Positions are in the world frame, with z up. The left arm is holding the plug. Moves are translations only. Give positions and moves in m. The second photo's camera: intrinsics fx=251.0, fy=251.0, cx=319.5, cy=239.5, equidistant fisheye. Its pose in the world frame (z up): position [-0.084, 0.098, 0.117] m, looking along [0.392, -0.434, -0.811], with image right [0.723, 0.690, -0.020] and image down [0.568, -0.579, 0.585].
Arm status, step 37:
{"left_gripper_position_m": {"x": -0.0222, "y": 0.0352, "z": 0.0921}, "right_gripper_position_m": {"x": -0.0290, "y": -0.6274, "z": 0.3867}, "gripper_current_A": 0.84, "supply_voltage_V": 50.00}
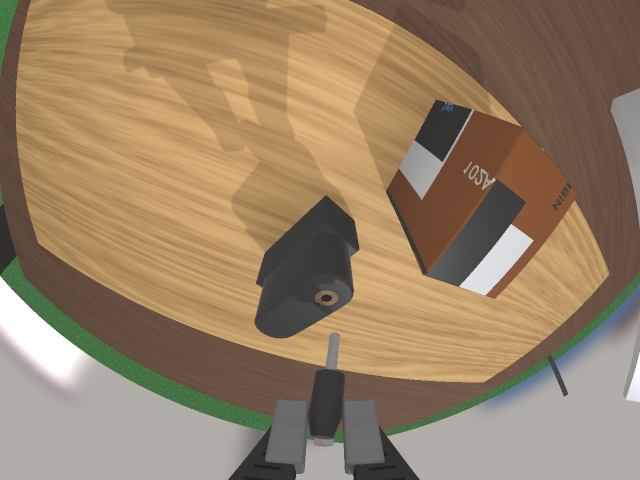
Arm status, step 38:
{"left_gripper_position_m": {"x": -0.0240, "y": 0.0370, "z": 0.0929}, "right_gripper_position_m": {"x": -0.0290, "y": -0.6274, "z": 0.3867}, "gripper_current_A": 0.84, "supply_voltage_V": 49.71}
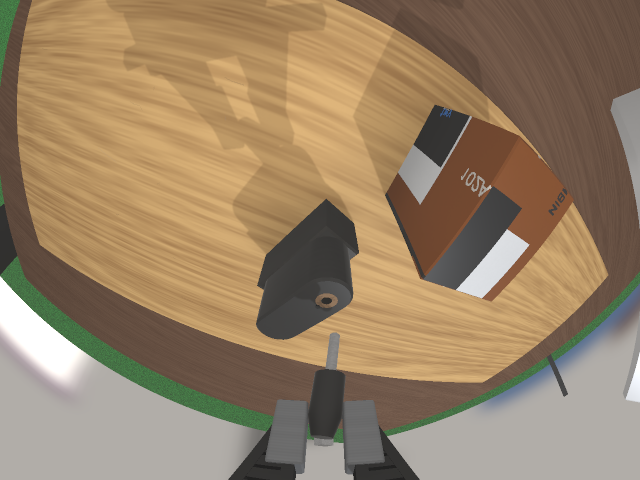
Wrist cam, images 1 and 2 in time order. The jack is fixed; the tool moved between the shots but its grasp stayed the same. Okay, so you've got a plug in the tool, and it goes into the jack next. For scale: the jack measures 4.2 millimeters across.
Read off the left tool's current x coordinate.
-0.0240 m

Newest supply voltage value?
49.71 V

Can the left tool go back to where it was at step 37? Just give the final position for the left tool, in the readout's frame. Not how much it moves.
{"x": -0.0222, "y": 0.0352, "z": 0.0921}
